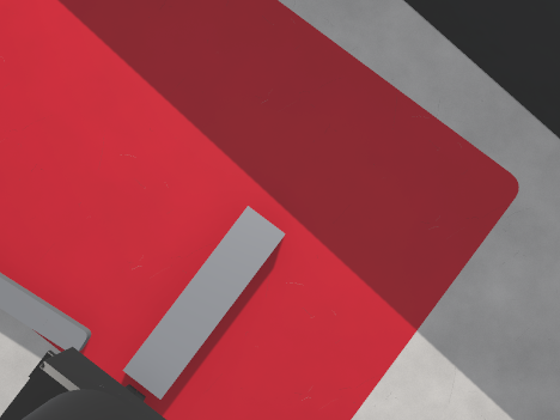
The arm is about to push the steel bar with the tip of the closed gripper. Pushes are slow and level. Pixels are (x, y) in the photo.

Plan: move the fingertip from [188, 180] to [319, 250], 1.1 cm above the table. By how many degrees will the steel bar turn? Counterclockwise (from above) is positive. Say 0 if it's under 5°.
-34
